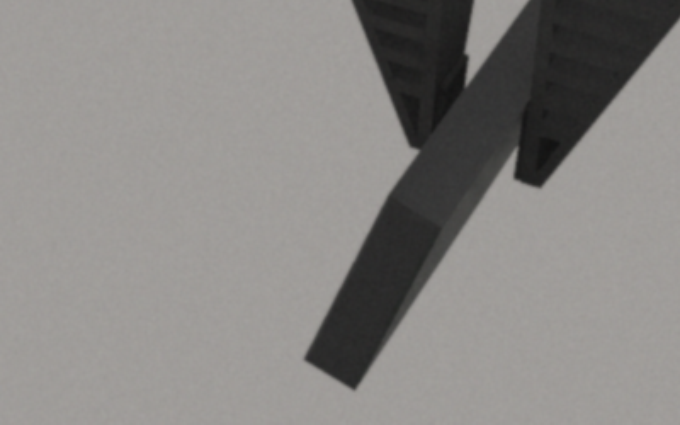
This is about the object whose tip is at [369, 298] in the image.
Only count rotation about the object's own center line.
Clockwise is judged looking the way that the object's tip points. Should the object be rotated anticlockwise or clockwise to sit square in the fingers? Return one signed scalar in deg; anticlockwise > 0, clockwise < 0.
-16.2
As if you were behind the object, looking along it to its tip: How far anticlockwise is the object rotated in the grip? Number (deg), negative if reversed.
16.2
